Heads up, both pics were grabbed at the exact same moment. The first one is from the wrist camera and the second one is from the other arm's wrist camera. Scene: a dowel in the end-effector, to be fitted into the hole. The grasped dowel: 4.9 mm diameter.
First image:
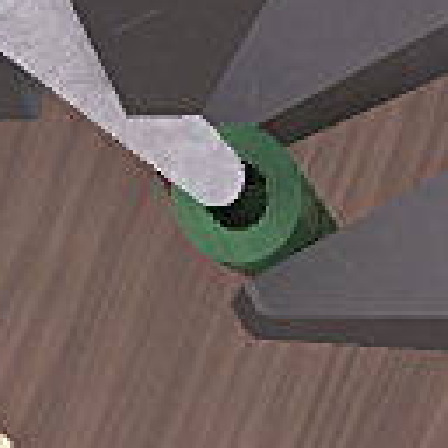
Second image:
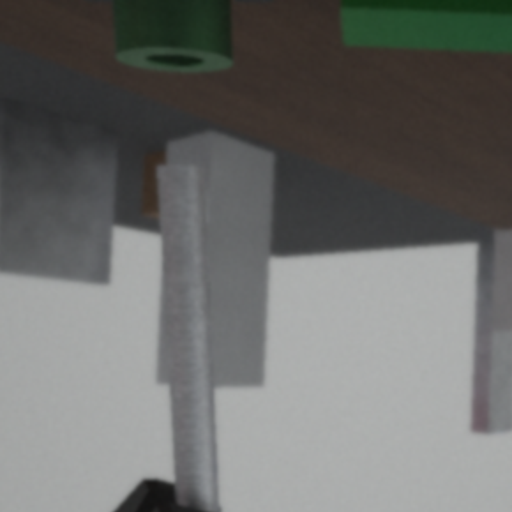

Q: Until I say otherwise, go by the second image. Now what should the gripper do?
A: It's lined up and straight, so push it straight in.
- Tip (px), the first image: [214, 175]
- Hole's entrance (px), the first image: [236, 194]
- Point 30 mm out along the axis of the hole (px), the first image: [163, 128]
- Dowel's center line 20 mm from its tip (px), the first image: [161, 126]
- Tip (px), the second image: [180, 166]
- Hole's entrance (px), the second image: [175, 60]
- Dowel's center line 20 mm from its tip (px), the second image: [190, 349]
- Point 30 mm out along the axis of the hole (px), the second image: [189, 343]
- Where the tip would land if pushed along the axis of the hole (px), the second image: [175, 60]
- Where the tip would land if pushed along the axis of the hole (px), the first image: [236, 194]
